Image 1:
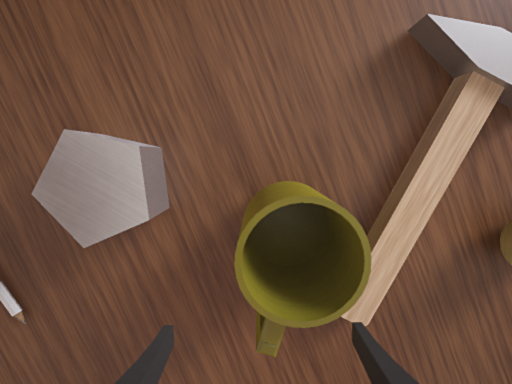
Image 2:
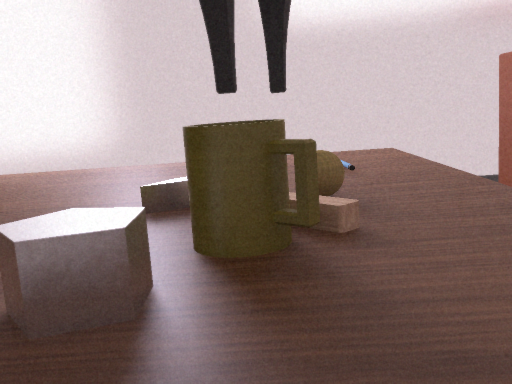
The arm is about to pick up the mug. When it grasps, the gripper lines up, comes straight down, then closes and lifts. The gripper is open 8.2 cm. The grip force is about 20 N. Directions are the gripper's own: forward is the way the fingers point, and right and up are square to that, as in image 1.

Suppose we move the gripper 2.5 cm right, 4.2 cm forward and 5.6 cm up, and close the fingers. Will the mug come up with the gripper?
No

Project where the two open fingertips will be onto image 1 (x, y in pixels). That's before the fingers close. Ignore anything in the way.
(231, 199) and (374, 196)

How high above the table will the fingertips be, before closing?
6.1 cm
